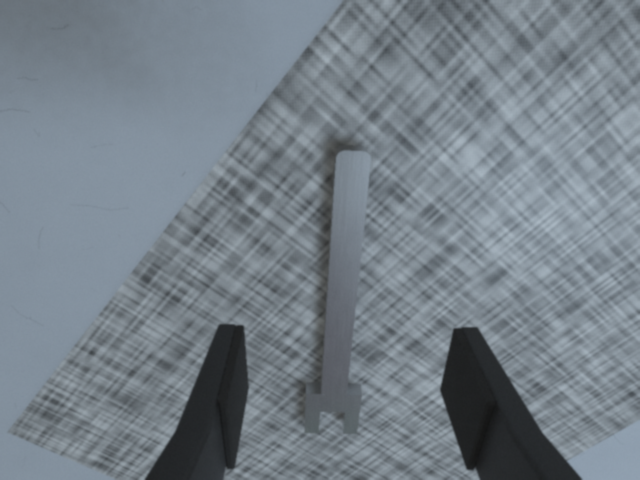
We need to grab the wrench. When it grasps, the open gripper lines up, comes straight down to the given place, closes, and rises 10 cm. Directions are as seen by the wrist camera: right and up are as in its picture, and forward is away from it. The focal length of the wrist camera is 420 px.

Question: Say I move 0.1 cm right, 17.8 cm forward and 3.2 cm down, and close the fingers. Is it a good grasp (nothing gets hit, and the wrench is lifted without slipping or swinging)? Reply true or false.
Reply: true

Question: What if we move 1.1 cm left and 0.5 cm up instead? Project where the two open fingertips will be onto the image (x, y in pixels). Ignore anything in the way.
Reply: [204, 339] and [403, 341]

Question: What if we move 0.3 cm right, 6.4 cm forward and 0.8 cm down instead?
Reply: [280, 334] and [406, 335]

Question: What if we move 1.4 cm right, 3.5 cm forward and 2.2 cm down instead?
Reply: [304, 392] and [455, 394]

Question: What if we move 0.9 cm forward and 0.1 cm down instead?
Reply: [252, 351] and [436, 353]

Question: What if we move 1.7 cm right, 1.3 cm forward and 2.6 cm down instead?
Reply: [314, 434] and [491, 435]
